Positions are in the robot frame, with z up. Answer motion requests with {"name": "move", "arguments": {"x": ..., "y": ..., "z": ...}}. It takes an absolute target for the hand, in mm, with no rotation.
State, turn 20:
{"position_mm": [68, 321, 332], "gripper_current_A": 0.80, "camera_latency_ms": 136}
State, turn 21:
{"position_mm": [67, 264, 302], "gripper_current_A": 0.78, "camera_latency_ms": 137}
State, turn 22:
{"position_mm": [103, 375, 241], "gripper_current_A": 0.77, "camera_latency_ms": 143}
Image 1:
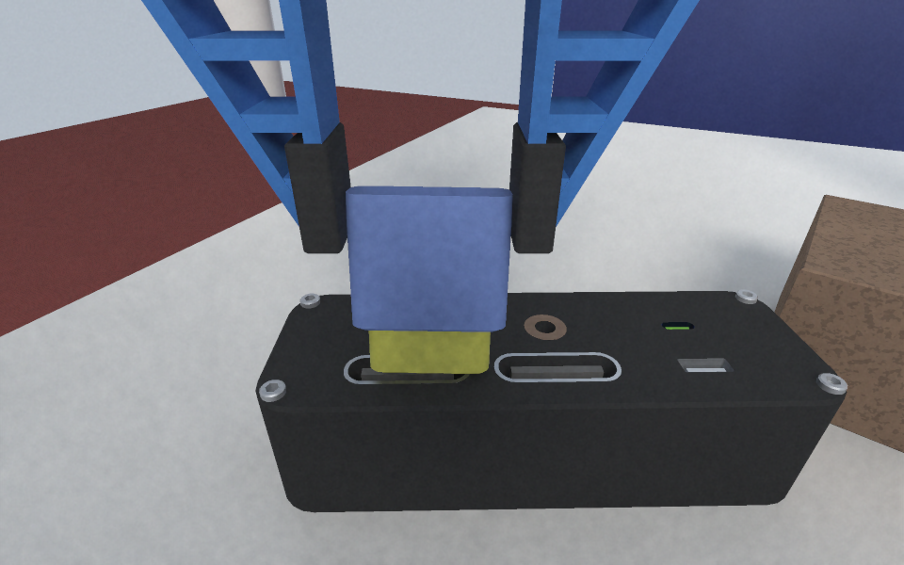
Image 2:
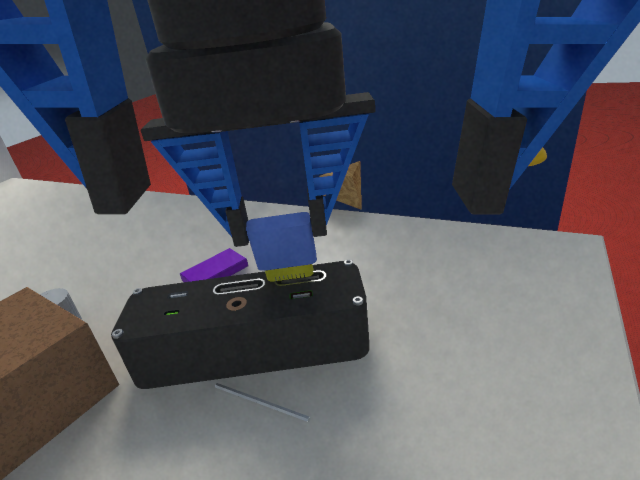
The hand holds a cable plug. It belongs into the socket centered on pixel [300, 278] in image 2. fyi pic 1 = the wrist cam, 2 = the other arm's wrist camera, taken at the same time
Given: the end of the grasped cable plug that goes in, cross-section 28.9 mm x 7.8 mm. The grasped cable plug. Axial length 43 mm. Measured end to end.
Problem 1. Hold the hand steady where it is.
{"name": "move", "arguments": {"x": 103, "y": 375, "z": 241}}
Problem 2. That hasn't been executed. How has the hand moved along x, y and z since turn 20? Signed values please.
[35, 54, -91]
